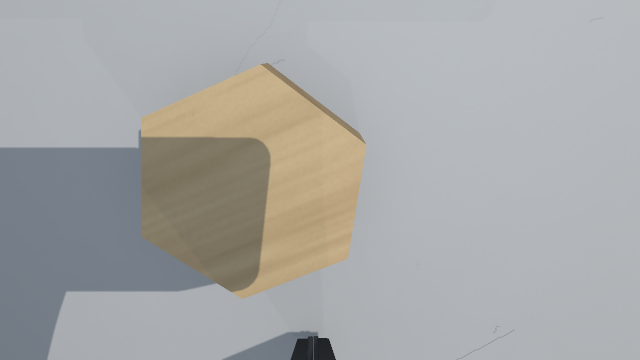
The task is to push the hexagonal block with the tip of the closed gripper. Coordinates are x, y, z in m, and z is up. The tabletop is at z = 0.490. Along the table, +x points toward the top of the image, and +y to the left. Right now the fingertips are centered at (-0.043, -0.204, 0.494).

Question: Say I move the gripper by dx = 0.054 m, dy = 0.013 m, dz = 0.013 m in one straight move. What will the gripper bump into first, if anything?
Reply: The hexagonal block
